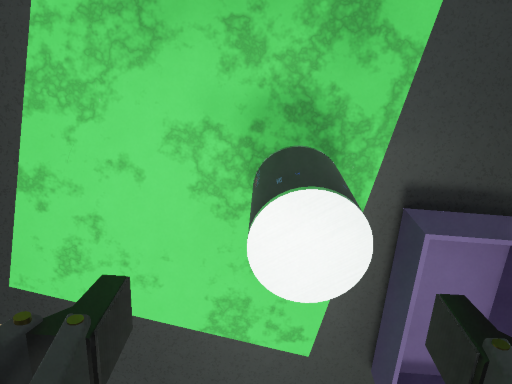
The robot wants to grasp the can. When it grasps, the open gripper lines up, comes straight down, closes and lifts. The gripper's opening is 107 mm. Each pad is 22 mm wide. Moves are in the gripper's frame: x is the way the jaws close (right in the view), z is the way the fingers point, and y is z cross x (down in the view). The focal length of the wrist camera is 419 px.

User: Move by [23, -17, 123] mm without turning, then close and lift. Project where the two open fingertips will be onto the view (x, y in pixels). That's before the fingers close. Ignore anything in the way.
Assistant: [227, 167] and [400, 177]

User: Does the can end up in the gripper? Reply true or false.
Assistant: false

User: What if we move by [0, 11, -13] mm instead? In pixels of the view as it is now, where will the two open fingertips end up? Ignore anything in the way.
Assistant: [121, 352] and [437, 370]

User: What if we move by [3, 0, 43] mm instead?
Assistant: [166, 248] and [402, 261]

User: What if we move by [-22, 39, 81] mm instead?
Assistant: [140, 277] and [327, 288]

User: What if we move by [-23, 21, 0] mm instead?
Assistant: [74, 346] and [359, 362]

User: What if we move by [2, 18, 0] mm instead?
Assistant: [138, 343] and [425, 359]

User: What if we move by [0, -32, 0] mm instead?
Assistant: [127, 221] and [448, 239]

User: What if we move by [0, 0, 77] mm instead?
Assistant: [175, 219] and [377, 230]
